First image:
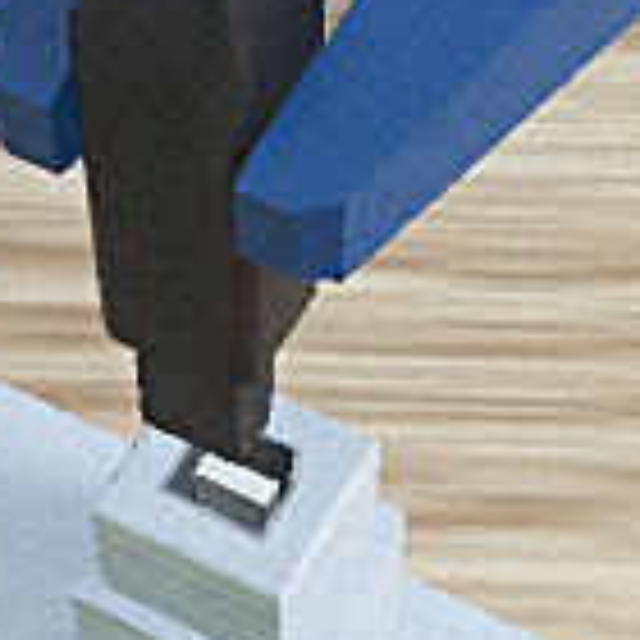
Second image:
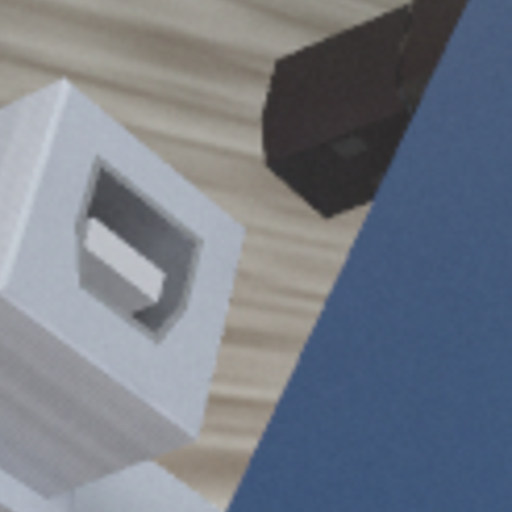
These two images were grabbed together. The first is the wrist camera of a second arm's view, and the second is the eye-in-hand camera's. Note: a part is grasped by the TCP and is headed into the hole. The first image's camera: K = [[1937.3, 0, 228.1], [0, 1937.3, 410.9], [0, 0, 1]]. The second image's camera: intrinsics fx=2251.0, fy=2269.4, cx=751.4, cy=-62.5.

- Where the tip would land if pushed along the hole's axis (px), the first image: (220, 500)
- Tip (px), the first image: (215, 409)
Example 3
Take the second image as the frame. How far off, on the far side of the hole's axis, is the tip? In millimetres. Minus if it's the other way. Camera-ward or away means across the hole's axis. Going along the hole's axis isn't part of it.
2.0
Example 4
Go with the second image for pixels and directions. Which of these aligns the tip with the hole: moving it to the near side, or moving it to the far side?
Near side
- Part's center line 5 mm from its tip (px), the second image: (369, 119)
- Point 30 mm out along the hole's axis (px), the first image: (226, 234)
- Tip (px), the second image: (303, 146)
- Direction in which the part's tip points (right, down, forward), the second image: [-0.85, 0.35, 0.39]
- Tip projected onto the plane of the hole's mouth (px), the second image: (142, 218)
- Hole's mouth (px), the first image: (236, 472)
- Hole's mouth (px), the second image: (134, 255)
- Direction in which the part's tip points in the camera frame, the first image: [0.02, 0.57, 0.82]
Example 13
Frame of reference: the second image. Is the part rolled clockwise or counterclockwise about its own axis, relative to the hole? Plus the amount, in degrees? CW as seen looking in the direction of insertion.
0°
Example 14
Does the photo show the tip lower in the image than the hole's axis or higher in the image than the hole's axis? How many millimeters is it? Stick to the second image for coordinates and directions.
Higher, 1.9 mm
